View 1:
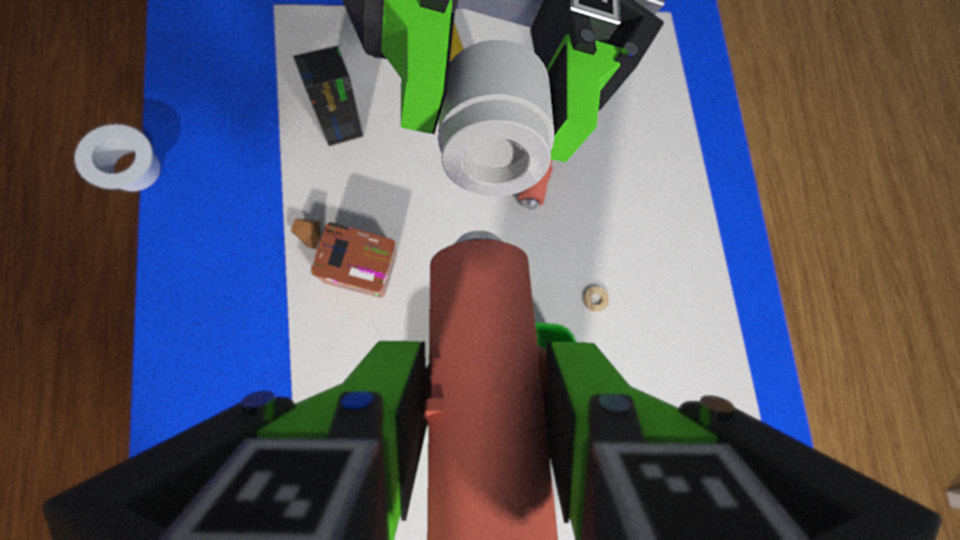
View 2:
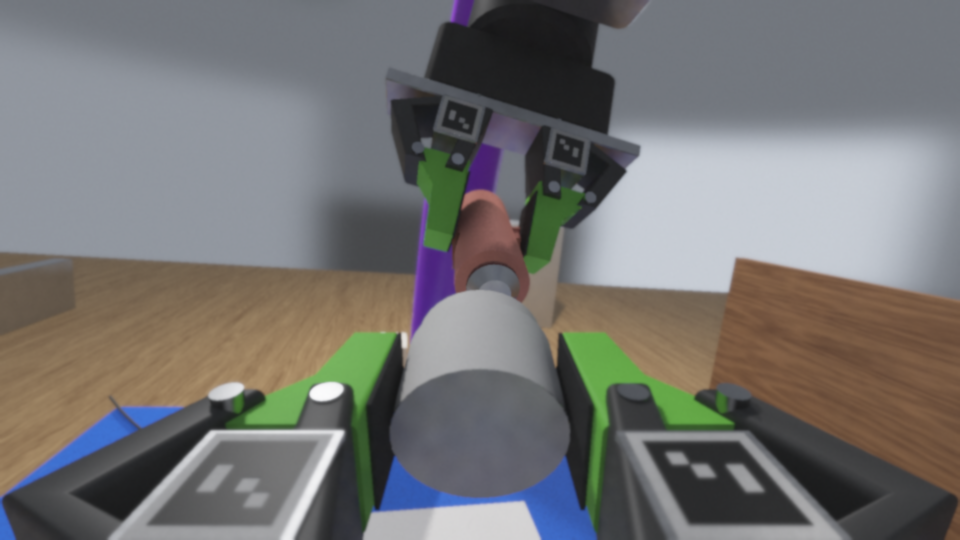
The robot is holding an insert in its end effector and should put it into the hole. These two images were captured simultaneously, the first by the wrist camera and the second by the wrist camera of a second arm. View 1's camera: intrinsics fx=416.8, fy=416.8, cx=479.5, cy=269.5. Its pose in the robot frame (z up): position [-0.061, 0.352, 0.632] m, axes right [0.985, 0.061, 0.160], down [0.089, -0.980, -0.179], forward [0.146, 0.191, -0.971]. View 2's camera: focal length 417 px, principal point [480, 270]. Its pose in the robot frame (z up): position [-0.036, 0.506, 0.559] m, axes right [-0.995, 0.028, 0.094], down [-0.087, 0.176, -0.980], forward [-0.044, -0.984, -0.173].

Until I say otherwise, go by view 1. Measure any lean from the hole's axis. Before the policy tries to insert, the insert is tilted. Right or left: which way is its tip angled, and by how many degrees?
Left, 3.2 degrees
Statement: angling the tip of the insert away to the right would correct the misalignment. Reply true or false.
true
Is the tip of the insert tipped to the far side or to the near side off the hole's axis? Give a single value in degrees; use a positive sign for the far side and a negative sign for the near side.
-1.1
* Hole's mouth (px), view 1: [495, 163]
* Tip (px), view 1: [478, 241]
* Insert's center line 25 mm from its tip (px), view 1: [482, 335]
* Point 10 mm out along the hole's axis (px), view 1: [495, 191]
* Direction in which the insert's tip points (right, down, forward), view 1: [-0.04, -0.89, 0.44]
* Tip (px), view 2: [494, 295]
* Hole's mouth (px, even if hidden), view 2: [480, 342]
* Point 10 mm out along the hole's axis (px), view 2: [480, 320]
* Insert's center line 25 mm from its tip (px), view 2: [488, 260]
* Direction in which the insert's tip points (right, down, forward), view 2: [0.06, 0.45, -0.89]
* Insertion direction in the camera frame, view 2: [0.00, 0.45, -0.89]
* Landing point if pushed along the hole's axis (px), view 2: [497, 346]
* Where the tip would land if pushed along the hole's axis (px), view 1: [479, 163]
